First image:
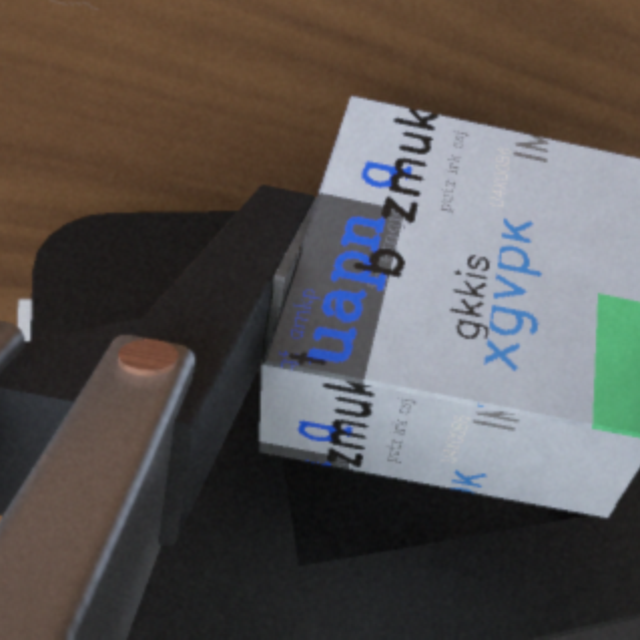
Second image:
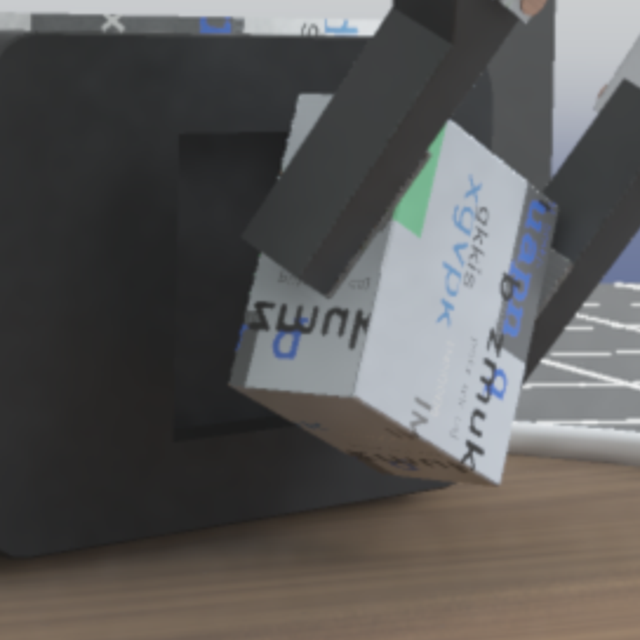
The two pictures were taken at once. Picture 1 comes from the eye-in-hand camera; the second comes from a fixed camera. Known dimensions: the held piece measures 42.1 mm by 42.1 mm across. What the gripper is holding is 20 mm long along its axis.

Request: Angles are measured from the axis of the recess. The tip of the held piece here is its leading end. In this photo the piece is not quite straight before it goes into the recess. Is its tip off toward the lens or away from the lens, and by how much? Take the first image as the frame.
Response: Away from the lens, 4.7°
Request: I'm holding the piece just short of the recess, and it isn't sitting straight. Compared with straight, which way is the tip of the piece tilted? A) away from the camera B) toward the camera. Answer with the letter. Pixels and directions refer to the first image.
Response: A
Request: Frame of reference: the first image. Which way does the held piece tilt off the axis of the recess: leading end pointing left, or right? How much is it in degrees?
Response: 5.5 degrees right
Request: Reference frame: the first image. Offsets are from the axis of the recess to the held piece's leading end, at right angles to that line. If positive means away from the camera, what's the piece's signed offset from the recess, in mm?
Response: +0.8 mm
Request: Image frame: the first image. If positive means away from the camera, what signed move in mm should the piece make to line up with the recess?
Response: -0.8 mm
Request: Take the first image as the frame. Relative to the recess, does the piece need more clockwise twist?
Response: No.
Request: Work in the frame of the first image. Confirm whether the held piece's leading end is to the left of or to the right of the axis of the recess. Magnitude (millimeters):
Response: 0.9 mm right
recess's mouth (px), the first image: (427, 389)
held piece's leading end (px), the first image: (459, 338)
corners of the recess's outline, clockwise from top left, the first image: (255, 275), (518, 264), (610, 511), (298, 566)
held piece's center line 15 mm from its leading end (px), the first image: (479, 272)
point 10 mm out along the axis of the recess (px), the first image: (446, 350)
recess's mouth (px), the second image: (278, 280)
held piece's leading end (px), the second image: (339, 288)
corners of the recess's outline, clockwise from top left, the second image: (179, 133), (375, 129), (369, 415), (173, 442)
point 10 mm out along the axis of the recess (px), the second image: (331, 285)
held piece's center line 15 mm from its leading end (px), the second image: (430, 294)
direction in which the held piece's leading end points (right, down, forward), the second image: [-0.81, -0.03, 0.58]
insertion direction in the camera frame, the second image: [-0.73, -0.04, 0.68]
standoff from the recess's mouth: 12.6 mm
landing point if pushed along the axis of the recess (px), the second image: (272, 281)
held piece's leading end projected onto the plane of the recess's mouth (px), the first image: (435, 388)
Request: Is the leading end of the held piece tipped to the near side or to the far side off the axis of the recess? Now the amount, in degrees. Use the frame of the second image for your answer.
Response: 7.2 degrees to the near side
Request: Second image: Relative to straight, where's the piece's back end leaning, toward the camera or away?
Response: It's leaning away from the camera.
